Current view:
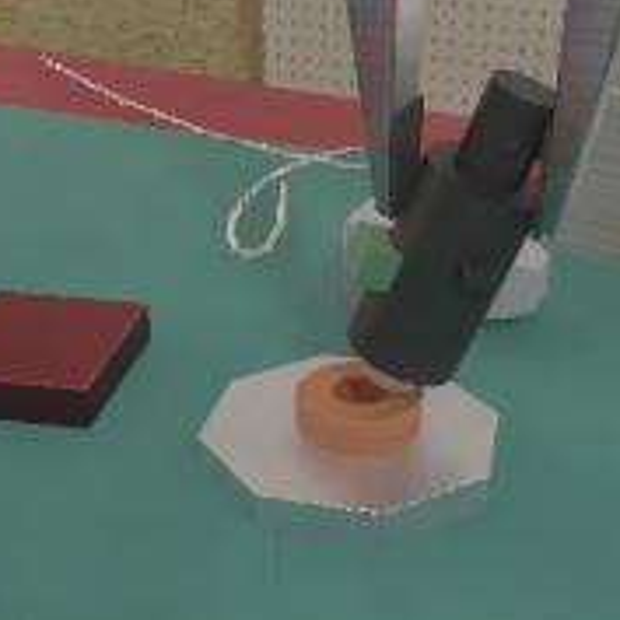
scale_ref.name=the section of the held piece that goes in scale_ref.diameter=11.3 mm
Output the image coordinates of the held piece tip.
[388, 376]

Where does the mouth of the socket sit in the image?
[359, 389]

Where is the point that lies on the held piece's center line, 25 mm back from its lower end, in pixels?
[436, 277]

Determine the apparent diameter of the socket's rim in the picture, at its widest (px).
56

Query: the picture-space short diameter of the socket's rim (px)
27

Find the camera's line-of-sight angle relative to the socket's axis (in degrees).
61

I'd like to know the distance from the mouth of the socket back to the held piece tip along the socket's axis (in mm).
3.5

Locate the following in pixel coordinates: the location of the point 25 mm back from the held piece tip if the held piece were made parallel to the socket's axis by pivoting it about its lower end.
[394, 264]

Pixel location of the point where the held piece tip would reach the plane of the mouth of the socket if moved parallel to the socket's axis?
[387, 390]

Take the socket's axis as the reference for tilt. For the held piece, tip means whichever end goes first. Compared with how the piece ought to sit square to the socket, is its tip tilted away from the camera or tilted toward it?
Away from the camera

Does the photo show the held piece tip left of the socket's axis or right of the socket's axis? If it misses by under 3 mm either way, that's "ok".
right

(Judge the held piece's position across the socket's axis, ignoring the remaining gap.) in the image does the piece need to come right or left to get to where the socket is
left

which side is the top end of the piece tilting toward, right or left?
right

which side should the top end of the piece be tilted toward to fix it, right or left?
left
